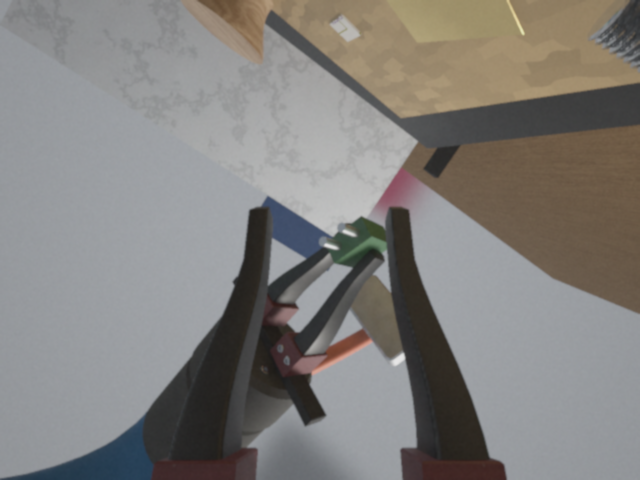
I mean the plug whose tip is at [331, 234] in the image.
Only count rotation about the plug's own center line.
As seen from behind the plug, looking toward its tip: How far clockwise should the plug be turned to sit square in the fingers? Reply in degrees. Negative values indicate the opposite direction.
14
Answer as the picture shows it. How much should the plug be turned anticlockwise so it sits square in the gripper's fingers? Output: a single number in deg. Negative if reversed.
14
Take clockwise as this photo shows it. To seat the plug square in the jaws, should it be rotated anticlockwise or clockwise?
anticlockwise
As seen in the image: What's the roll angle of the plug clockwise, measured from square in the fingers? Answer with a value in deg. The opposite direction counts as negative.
14
